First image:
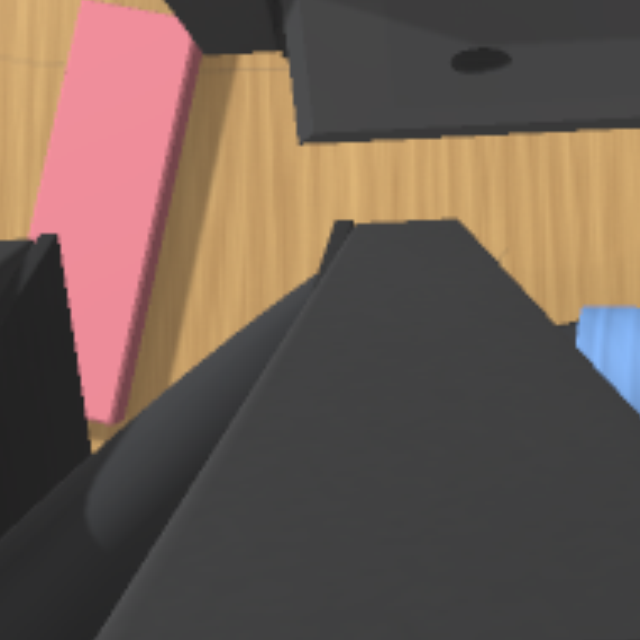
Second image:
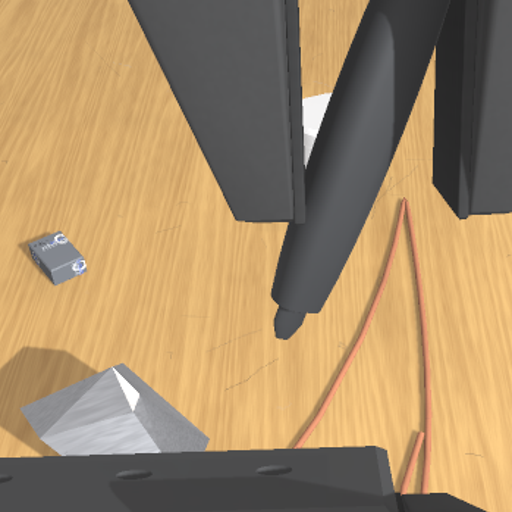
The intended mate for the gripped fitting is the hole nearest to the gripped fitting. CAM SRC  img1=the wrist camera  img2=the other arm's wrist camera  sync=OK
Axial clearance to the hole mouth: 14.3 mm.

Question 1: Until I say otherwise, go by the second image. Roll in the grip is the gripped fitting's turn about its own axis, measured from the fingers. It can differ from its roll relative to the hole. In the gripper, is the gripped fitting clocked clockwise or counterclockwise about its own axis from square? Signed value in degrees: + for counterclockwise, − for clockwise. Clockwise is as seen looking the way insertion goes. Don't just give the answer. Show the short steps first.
Across its tip, its midline runs from (275, 337) to (288, 338)
Square in the fingers, that would run from (275, 335) to (288, 340)
So it's rolled about 25° counterclockwise
So: 25
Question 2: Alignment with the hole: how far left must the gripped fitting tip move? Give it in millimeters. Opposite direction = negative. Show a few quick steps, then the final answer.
Tip at (282, 337), hole at (274, 470)
Gap along the axis ≈ 14.3 mm
Pushed straight in, it lands at (287, 449)
Its miss has a component of 14.8 px right
Scale that way ≈ 8.62 px/mm
Offset = 14.8 / 8.62 = 1.7 mm
So: 1.7
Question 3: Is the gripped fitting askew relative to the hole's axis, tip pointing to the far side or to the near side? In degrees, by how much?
Far side, 4 degrees
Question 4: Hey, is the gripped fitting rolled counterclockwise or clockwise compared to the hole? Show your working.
Across its tip, its midline runs from (275, 337) to (288, 338)
Matched to the hole, that would run from (275, 335) to (288, 340)
So it's rolled about 26° counterclockwise
So: Counterclockwise
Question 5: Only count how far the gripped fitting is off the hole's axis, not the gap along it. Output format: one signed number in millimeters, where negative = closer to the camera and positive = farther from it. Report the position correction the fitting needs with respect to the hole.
-4.4
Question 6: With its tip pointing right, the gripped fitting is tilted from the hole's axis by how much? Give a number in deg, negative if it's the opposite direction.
-22
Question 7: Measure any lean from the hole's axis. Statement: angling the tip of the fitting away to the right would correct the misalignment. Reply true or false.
true
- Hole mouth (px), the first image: (481, 61)
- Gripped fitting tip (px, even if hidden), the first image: (443, 229)
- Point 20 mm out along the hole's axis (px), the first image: (451, 206)
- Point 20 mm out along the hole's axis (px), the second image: (264, 304)
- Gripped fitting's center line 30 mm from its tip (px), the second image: (383, 72)
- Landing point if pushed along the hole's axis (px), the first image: (465, 124)
